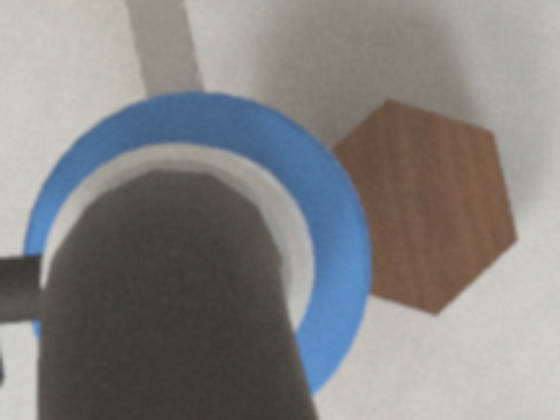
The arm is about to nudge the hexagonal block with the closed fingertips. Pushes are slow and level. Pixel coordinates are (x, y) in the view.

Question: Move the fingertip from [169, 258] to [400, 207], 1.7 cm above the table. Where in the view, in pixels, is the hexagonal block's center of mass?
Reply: [410, 206]

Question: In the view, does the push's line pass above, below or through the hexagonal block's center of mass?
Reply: Through it

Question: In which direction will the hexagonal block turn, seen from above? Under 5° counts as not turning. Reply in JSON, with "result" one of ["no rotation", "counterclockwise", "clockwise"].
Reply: {"result": "no rotation"}
